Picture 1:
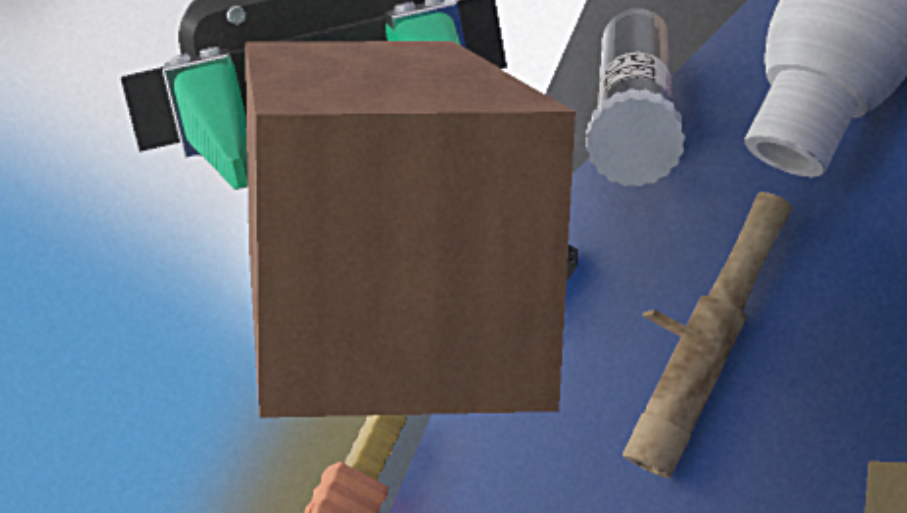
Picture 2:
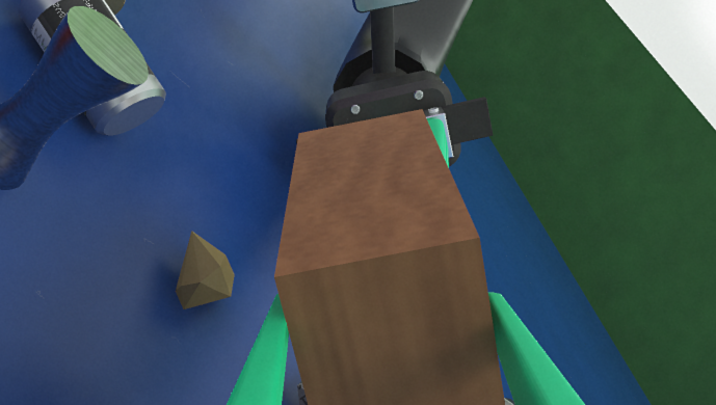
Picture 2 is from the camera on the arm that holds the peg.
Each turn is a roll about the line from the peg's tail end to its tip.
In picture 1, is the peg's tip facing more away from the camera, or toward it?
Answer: toward
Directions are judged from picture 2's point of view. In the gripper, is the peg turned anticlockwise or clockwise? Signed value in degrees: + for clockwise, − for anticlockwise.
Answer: -12
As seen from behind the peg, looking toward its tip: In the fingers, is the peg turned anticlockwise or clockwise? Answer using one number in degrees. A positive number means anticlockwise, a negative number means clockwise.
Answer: 12
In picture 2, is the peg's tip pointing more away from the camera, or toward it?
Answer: away
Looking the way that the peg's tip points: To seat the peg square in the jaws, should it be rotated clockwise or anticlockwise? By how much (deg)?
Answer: clockwise, 12°
